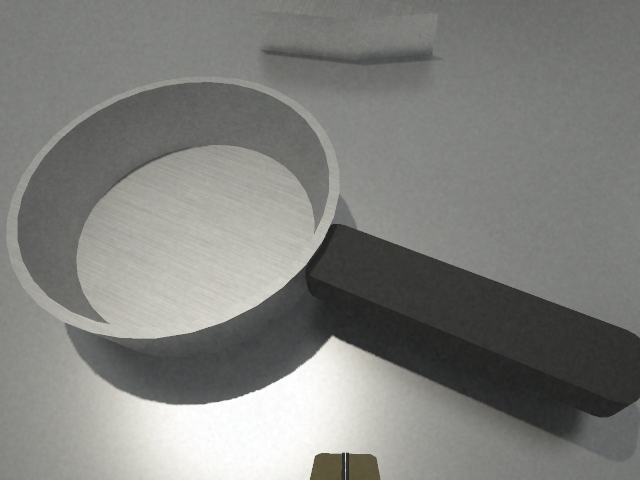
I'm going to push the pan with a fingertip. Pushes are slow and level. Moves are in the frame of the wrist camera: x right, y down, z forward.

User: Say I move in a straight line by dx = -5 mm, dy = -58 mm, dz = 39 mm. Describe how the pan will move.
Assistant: It slides, and turns counterclockwise by about 15° (seen from above).

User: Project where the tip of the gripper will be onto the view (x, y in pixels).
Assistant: (324, 235)

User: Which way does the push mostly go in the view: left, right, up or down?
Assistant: up

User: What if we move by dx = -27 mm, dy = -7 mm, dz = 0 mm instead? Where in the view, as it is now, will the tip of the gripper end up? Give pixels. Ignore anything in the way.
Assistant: (242, 433)

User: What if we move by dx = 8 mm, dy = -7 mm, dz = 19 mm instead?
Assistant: (370, 408)
